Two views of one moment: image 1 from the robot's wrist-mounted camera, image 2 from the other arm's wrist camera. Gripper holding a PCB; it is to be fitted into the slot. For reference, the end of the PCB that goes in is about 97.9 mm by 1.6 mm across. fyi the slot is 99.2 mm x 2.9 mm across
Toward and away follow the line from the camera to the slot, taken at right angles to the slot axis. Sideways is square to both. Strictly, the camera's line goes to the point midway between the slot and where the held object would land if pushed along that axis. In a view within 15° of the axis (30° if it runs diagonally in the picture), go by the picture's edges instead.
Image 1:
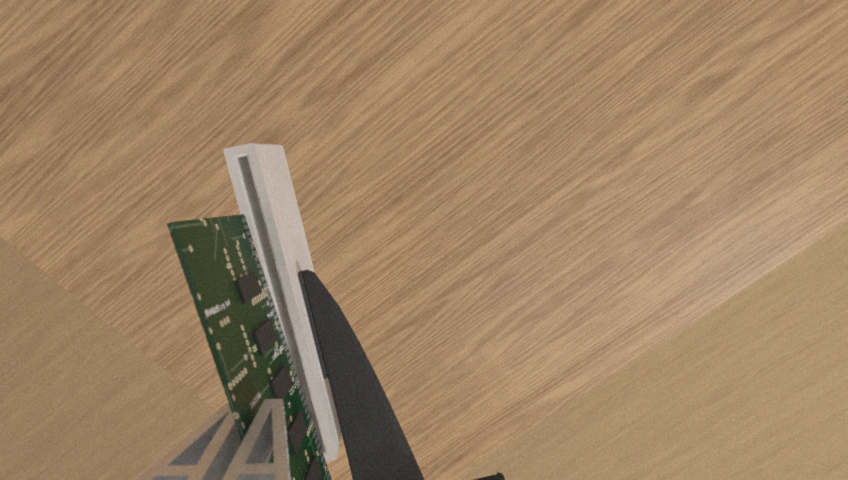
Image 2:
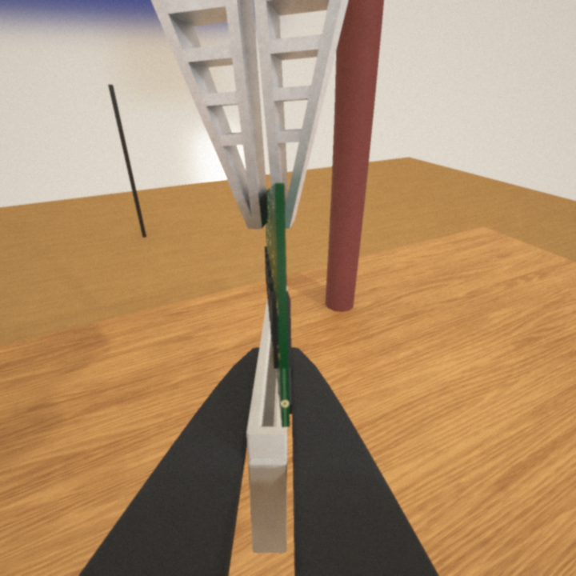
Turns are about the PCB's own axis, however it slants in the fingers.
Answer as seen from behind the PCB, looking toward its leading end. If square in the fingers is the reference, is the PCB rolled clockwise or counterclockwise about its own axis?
counterclockwise

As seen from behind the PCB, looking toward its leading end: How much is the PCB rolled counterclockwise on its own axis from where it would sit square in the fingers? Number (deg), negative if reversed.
16

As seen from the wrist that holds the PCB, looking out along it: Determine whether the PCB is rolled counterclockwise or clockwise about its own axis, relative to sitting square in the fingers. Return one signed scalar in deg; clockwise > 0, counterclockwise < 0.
-16

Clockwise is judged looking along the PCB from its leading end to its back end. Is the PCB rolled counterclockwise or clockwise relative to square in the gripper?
clockwise
